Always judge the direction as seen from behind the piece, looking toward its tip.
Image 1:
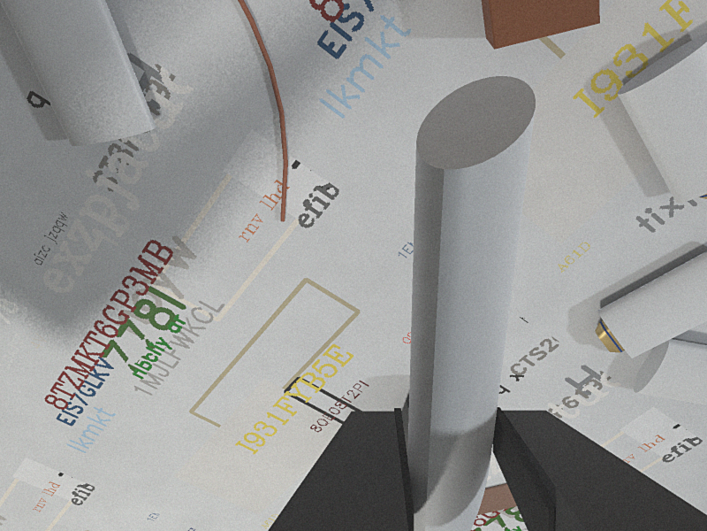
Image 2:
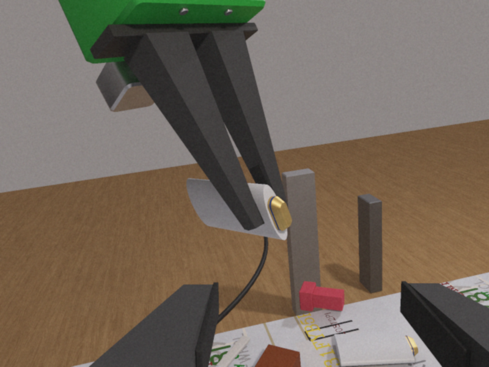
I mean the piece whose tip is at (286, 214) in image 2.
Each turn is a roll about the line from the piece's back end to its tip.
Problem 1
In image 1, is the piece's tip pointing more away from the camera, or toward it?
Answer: Away
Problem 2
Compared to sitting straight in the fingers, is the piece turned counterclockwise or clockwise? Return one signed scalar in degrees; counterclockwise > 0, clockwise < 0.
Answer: -19
